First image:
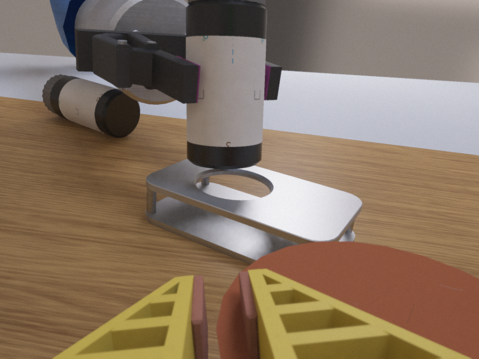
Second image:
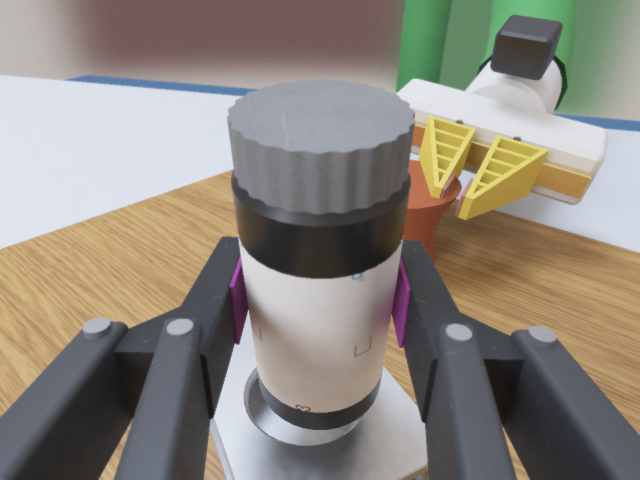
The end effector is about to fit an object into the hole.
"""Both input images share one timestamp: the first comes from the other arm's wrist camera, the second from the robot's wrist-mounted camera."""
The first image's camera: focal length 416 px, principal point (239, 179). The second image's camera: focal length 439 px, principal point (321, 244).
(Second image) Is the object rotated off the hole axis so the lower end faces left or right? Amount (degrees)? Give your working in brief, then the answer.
Lower end at (319, 376)
50 mm back along its center line: (320, 255)
If it were straight, that would be at (322, 239)
The difference has a component of 2.3 px left
At about 3.94 px/mm, that's 2.3 / 3.94 = 0.6 mm
Its top leans asin(0.6 / 50) = 1° that way, so its lower end points right
So: 1° right
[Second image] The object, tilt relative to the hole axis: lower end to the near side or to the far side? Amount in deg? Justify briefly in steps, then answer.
If it were straight, the object would be seen about 43° from end-on
It's seen about 35° from end-on
Its top leans 43 - 35 = 8° to the near side, so its lower end points to the far side
So: 8° to the far side
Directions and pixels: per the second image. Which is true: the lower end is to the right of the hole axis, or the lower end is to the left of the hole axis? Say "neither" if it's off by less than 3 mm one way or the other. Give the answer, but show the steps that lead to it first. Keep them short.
Lower end at (319, 376), hole at (306, 390)
Gap along the axis ≈ 11.0 mm
Pushed straight in, it lands at (319, 399)
Its miss has a component of 13.3 px right
Scale that way ≈ 2.99 px/mm
Offset = 13.3 / 2.99 = 4.4 mm
So: Right
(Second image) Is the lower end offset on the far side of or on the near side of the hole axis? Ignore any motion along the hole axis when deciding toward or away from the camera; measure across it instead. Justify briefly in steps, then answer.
The second image: lower end at (319, 376), hole at (306, 390)
The first image: lower end at (224, 161), hole at (233, 182)
Let g be the gap along the axis, d the offset away from the second image's camera, and s the offset to the right in the second image
s ≈ 4.4 mm
In the second image it looks 4.1 mm out along the axis: 0.66 g + 0.75 d - 0.02 s = 4.1
In the first image it looks 10.4 mm out along the axis: 0.92 g - 0.31 d - 0.22 s = 10.4
Solving: g = 11.0 mm, d = -4.1 mm
So: Near side
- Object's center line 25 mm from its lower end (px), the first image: (225, 112)
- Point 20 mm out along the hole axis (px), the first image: (237, 146)
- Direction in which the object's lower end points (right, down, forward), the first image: [-0.02, 0.97, 0.26]
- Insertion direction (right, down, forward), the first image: [-0.10, 0.92, 0.38]
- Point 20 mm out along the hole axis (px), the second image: (306, 345)
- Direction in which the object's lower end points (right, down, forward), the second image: [0.00, 0.78, 0.62]
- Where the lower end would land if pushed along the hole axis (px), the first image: (222, 181)
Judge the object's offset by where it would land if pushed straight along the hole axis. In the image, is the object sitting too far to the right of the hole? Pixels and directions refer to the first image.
No
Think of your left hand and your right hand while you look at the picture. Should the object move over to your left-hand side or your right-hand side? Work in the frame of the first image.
It should move over to the right-hand side.
